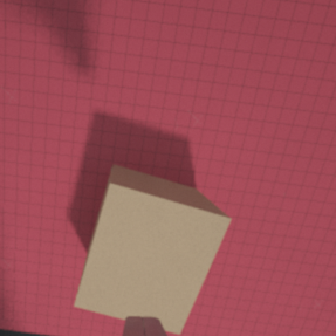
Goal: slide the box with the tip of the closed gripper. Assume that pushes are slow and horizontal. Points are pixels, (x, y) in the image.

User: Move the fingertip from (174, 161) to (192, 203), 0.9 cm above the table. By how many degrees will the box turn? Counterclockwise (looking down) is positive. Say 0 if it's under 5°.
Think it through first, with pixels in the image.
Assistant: In the image, it goes mostly down.
The center of mass is at (142, 240). Projected to the push's height, it's at (140, 225).
The push's line passes right of the center of mass.
Pushing down, right of the center of mass, turns it clockwise.
Answer: -25
